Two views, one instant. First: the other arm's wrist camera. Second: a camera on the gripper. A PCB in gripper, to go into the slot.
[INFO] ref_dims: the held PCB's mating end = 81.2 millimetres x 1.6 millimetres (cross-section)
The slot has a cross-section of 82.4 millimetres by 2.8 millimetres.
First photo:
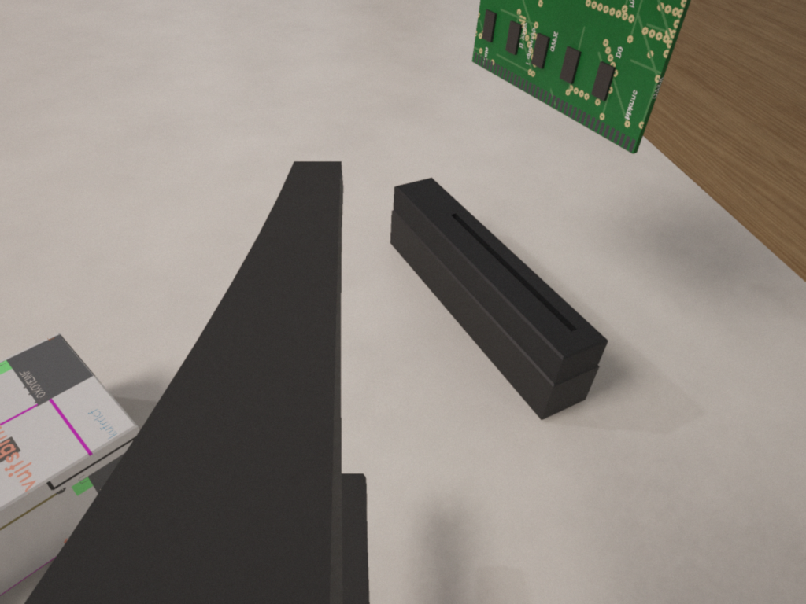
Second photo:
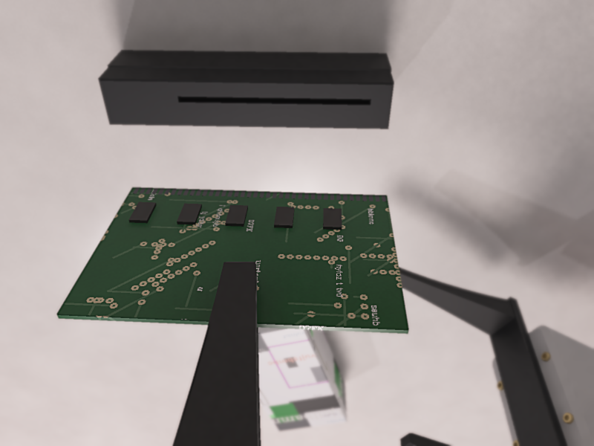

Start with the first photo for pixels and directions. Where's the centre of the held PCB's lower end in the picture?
[542, 101]
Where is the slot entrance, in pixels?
[507, 265]
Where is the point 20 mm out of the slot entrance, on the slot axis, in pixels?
[516, 225]
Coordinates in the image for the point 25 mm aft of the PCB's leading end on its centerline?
[561, 19]
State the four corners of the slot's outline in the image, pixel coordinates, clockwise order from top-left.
[451, 215], [456, 214], [575, 327], [569, 330]
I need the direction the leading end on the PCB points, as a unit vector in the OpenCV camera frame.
[-0.06, 0.76, 0.65]
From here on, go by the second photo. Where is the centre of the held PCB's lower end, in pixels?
[258, 192]
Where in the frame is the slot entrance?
[274, 100]
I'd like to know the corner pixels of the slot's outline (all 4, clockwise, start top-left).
[179, 96], [369, 99], [368, 105], [180, 102]
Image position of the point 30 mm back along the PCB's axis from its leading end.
[245, 253]
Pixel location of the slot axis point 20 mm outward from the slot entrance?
[270, 122]
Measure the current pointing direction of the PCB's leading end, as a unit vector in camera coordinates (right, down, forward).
[0.06, -0.59, 0.80]
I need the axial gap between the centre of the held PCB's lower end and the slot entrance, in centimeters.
6.9 cm
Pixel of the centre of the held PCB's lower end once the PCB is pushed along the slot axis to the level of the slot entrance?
[273, 101]
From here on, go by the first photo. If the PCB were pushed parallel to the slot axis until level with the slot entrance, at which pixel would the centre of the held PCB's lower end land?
[506, 265]
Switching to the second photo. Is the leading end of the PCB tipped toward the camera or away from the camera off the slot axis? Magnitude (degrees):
Away, 1°
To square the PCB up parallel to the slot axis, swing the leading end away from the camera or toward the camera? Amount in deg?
Toward, 1°
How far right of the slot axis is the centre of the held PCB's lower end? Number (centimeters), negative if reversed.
0.0
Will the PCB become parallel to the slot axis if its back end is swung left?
No
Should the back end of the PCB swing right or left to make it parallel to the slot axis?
Right
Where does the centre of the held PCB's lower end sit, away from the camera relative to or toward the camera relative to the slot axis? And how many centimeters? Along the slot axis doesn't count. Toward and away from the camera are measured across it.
0.0 cm
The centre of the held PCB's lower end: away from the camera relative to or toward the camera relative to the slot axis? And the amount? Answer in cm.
0.0 cm
